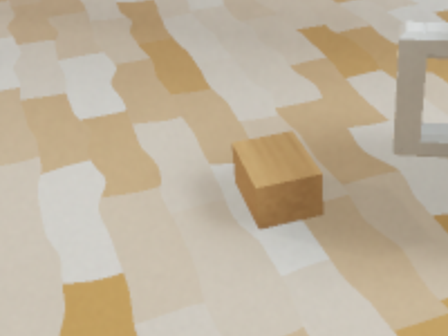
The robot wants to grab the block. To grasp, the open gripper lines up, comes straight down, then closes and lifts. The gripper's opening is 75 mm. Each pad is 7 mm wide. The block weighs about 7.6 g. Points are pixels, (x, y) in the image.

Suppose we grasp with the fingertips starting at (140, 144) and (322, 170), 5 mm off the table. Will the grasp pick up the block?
No
